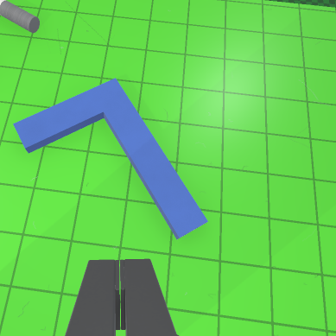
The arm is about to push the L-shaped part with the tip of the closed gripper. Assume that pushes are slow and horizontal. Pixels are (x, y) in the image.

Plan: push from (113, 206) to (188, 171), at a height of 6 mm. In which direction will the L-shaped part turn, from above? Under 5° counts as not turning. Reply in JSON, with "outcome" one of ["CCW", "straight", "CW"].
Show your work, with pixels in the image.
In the image, it goes mostly right.
The center of mass is at (115, 142).
The push's line passes below the center of mass.
Pushing right, below the center of mass, turns it counterclockwise.
Answer: {"outcome": "CCW"}
